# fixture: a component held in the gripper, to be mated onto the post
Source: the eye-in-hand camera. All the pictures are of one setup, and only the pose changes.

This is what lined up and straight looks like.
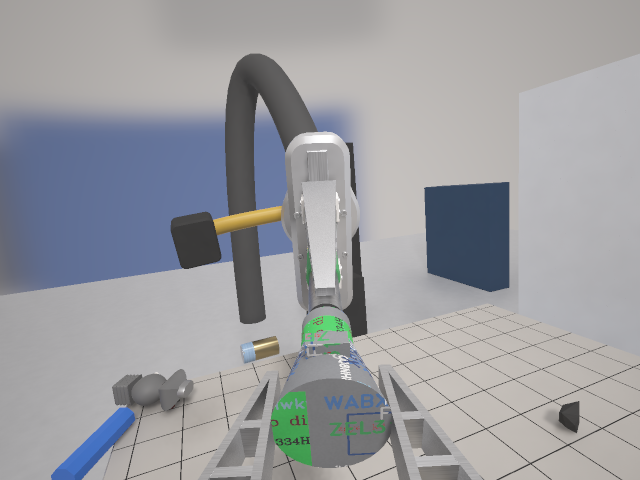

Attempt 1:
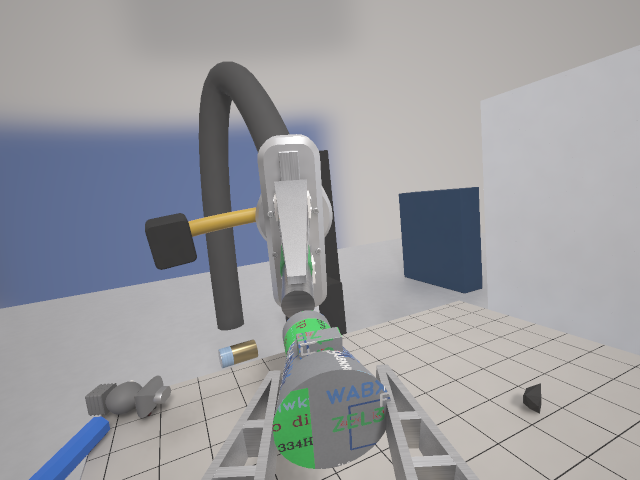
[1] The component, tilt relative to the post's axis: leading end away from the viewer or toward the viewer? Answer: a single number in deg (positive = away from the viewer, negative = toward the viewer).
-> +2
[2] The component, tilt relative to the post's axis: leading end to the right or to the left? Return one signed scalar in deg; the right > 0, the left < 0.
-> -7
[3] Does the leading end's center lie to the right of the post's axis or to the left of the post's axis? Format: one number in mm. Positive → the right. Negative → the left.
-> +3.0
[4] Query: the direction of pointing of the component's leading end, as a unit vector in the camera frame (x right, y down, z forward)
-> [-0.21, -0.29, 0.93]
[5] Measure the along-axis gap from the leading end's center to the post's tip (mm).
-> 17.0

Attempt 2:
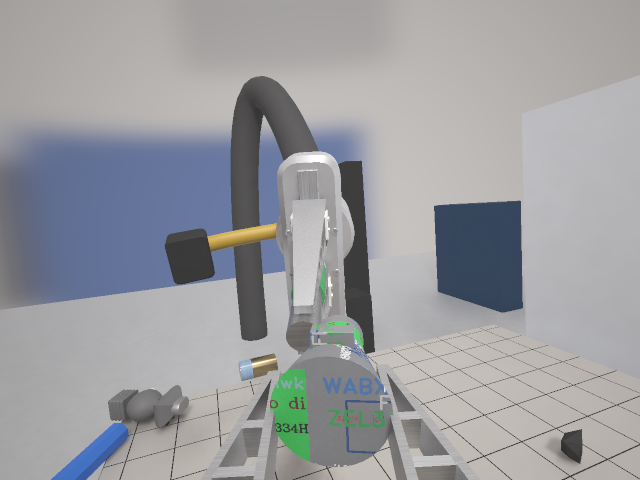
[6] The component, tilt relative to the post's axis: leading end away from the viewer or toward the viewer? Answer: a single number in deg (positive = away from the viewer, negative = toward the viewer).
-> +8
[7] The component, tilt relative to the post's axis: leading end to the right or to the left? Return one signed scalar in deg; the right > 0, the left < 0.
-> +6
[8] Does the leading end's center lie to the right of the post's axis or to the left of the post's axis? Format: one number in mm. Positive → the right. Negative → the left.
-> +16.3
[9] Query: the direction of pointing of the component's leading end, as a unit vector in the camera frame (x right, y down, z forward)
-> [0.11, -0.18, 0.98]
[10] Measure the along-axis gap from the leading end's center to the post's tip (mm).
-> 3.2

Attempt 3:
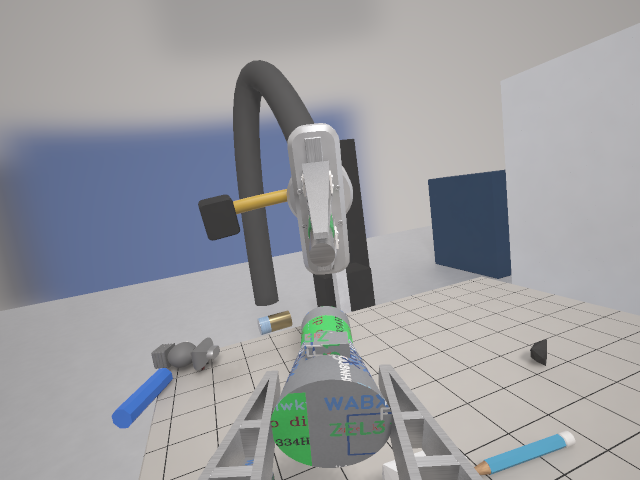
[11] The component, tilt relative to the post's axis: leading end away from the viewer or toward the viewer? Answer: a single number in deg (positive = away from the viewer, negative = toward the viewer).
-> -1
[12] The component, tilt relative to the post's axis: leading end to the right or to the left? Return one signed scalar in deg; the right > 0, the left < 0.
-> 0
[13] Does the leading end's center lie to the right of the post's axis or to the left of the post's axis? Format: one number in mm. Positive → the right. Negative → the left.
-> +0.1
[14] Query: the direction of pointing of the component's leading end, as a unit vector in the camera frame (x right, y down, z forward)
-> [-0.02, -0.38, 0.93]
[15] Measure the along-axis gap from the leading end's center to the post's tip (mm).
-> 70.1
